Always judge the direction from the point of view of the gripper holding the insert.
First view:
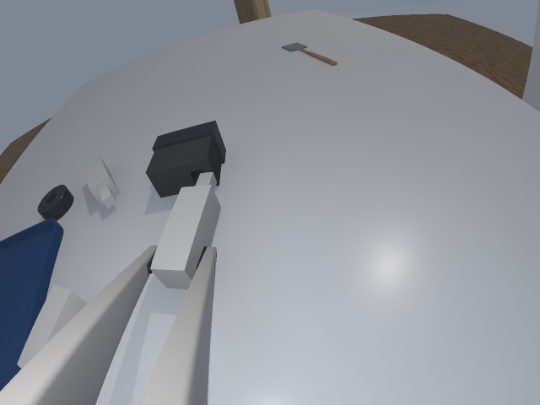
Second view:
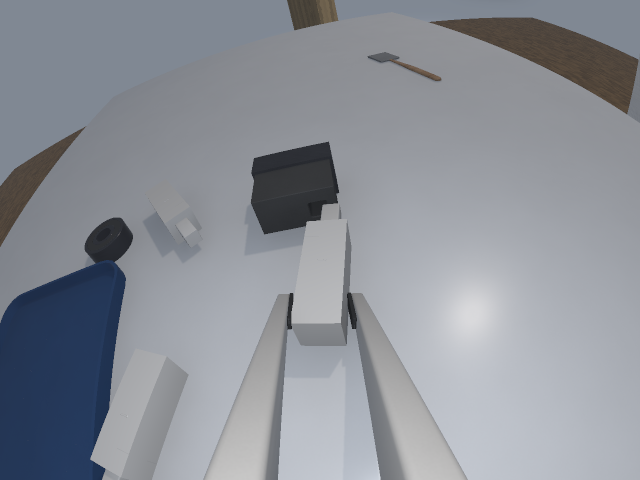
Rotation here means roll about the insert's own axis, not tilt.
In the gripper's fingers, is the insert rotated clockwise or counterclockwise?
counterclockwise
